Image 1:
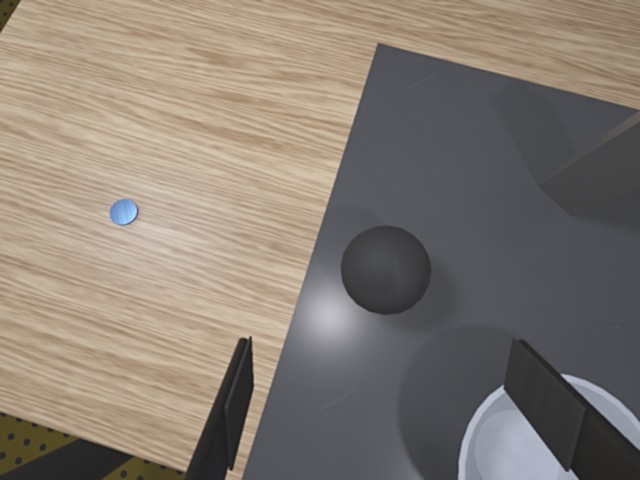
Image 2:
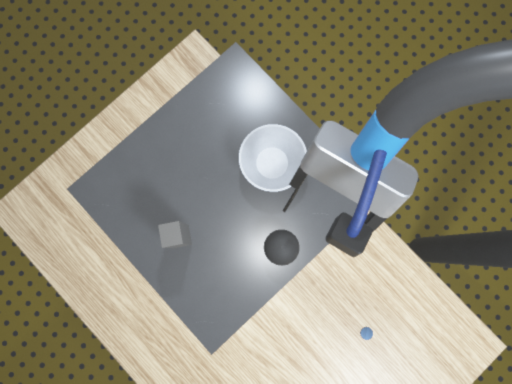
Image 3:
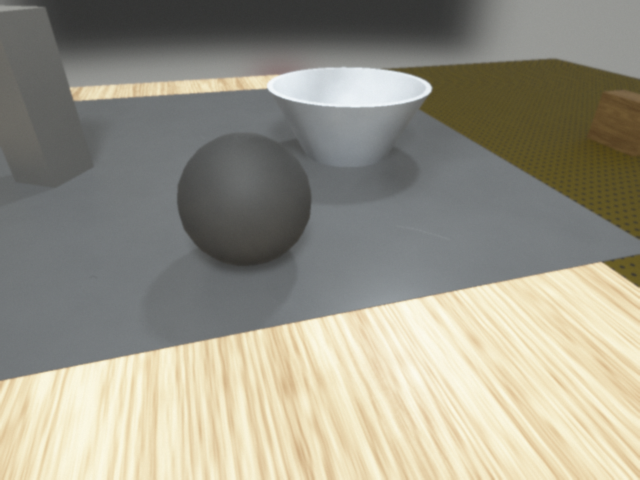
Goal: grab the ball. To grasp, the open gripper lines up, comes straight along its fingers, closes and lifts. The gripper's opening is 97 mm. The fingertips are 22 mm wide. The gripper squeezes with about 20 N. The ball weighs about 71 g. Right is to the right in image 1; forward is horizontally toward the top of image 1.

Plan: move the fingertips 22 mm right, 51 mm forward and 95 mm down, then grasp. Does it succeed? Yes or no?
Yes
